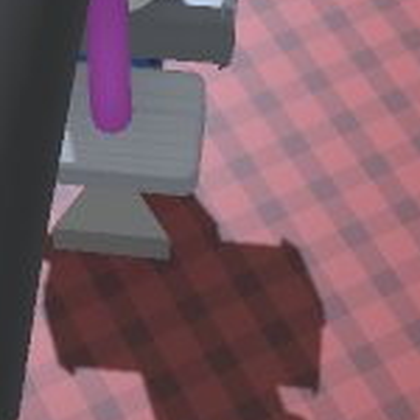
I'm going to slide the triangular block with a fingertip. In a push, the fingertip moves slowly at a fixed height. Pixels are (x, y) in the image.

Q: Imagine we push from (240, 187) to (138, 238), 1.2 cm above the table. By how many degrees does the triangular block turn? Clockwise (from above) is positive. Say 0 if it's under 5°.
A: 34
